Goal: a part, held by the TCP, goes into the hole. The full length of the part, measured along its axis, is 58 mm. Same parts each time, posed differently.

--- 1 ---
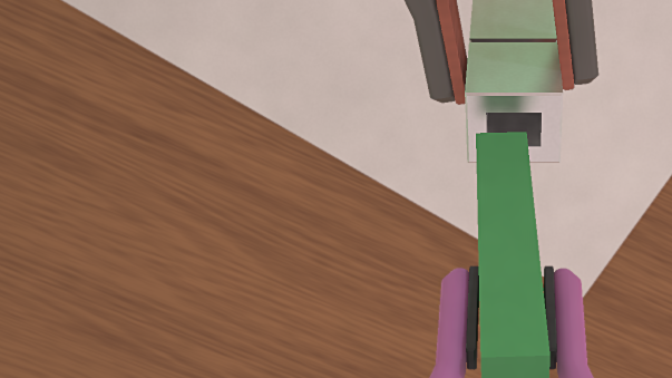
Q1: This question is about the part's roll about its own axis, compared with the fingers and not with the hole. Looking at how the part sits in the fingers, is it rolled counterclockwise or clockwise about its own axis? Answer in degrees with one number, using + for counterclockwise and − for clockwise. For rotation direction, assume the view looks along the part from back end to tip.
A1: 0
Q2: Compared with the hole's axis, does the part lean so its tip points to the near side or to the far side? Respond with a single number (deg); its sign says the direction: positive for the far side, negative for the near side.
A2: -1
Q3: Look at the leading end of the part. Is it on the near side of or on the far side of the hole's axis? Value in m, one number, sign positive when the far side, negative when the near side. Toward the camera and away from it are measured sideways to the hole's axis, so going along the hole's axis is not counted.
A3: -0.0012
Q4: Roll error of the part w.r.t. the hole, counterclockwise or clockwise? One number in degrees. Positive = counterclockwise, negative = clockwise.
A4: 0

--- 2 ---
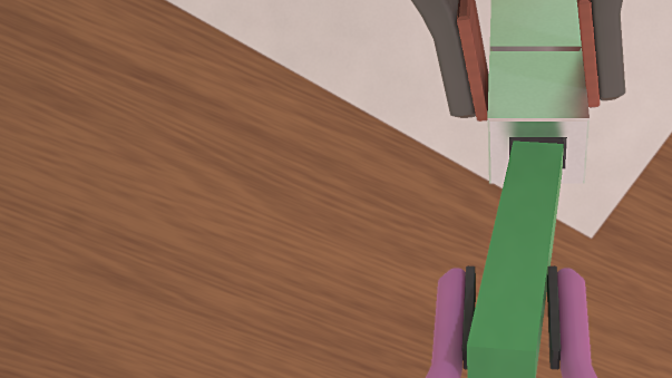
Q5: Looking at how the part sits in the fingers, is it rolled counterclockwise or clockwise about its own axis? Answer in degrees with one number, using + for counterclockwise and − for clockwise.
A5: -1
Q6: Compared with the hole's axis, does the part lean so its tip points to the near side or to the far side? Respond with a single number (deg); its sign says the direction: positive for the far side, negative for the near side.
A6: 10
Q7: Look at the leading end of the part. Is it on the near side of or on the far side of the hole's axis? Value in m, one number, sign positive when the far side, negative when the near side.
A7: 0.0000
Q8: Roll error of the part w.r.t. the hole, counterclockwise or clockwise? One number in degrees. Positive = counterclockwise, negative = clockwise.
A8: 0

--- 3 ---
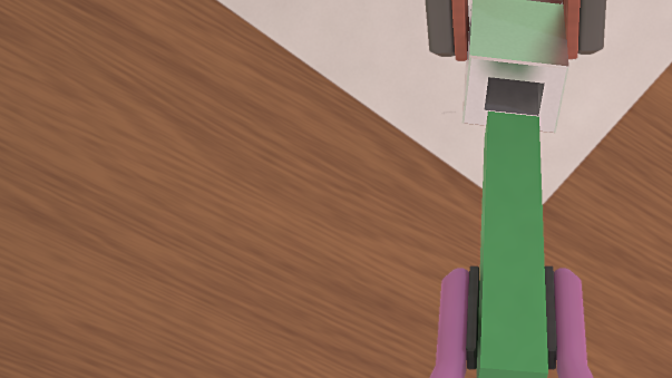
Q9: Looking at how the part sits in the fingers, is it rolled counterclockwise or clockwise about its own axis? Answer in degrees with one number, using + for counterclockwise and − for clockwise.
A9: -7
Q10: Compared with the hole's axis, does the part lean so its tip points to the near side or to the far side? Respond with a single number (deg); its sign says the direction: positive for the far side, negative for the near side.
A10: 0
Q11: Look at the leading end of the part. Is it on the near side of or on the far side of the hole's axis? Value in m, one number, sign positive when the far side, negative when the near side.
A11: -0.0004
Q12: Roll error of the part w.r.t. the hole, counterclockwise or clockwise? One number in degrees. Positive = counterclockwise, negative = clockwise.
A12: 0

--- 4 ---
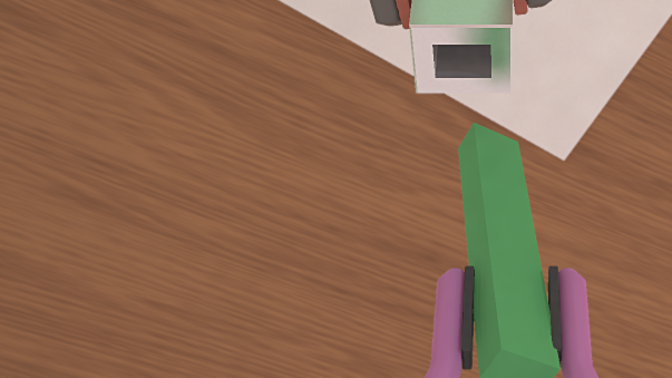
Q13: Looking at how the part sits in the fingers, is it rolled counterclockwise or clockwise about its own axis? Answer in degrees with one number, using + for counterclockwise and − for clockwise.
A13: -30
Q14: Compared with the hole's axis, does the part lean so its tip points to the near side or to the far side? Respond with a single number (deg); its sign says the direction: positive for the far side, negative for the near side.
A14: 10
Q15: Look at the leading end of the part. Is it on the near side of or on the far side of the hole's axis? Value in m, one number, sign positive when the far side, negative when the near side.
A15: 0.0093
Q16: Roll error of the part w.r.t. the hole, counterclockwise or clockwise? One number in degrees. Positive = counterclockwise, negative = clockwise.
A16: -30

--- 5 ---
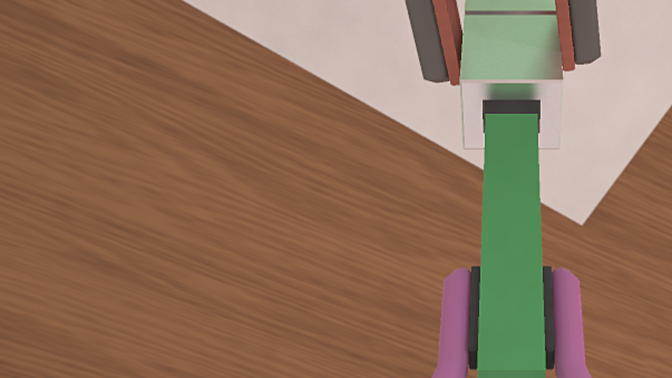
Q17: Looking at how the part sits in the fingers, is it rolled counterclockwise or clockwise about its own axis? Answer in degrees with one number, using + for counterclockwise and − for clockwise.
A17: 0
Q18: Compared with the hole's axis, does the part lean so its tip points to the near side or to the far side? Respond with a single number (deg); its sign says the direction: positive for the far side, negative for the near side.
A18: 0
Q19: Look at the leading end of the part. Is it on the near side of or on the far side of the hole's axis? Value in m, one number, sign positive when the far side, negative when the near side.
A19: 0.0000
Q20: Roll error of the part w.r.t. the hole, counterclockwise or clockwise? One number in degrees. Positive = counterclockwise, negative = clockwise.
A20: 0

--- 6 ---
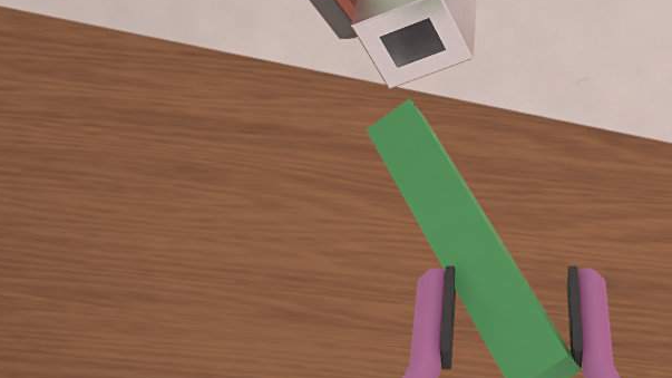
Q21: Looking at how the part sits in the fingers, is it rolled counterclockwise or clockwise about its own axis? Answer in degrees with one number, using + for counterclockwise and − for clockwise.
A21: 25
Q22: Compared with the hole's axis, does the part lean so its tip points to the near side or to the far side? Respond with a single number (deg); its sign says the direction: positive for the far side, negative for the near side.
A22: -1
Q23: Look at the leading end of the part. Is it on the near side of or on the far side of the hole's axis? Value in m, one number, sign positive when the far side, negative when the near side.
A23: 0.0024
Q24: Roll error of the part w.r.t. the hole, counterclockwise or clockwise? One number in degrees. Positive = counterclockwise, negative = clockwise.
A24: 4

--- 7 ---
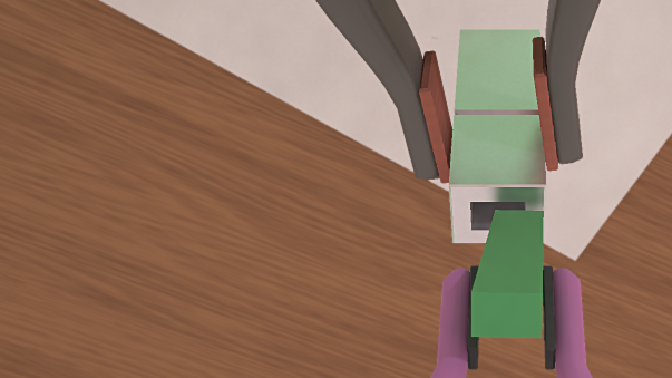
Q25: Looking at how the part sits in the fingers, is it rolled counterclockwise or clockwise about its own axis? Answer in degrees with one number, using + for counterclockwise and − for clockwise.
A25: -1
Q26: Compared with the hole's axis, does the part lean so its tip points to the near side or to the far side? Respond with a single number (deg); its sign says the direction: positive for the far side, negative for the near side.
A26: 31
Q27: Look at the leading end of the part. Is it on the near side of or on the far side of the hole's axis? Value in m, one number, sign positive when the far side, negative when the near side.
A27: -0.0001
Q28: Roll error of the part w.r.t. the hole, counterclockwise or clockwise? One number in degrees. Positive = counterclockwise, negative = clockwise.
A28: 0

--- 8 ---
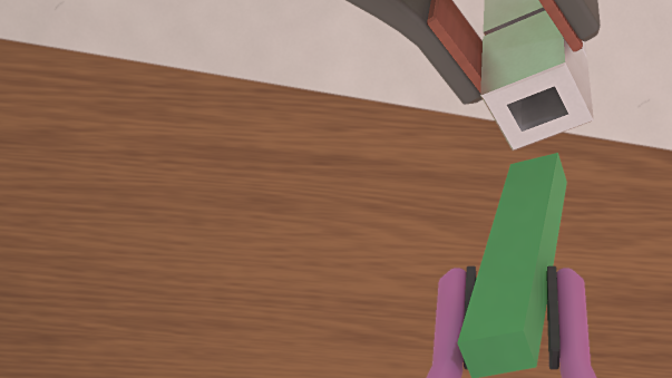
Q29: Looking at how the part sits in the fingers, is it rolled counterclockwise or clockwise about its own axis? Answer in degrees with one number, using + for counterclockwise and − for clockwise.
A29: 17
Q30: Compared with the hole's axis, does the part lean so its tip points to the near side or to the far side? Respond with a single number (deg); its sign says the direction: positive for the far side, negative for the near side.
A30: 15
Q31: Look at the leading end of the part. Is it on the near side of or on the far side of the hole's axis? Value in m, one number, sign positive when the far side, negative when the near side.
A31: -0.0003
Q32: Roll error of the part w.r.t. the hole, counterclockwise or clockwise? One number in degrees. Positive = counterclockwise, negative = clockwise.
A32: -7
